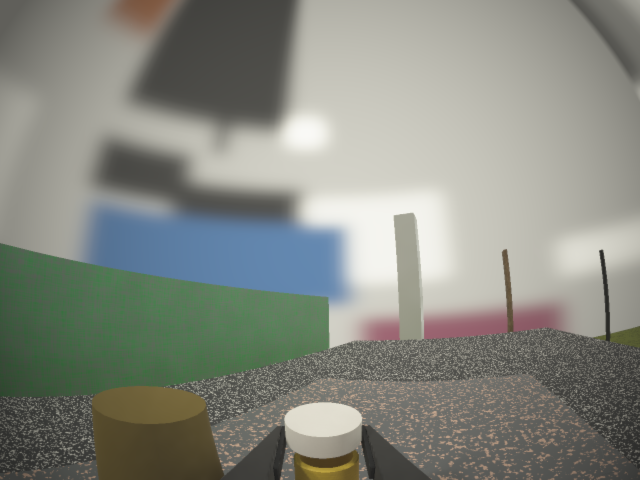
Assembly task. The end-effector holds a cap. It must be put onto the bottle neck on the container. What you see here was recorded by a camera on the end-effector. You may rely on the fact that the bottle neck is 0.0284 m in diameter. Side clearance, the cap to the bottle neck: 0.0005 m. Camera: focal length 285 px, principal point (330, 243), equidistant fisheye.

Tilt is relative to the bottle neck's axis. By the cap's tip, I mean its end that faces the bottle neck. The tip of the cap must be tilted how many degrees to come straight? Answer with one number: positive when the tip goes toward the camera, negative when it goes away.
+6°
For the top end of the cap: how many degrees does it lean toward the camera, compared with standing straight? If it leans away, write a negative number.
+6°
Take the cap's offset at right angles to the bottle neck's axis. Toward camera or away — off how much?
3.7 mm away from the camera.
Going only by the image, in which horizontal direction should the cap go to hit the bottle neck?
Rightward
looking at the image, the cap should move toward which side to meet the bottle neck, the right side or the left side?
the right side
